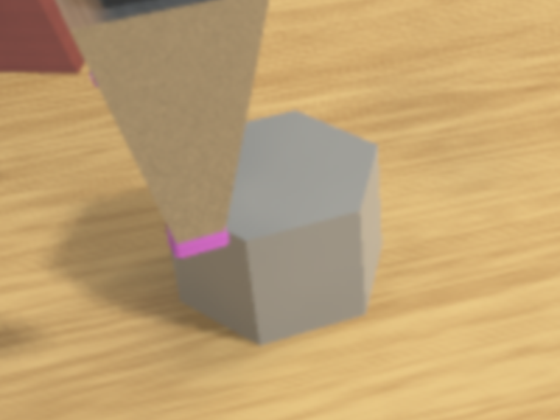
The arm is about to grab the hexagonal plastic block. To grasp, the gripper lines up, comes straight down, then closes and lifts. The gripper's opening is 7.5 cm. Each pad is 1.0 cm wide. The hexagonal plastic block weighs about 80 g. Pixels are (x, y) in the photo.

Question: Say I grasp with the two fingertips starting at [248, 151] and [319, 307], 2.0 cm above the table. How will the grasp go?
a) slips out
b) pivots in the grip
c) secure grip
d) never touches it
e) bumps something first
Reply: c
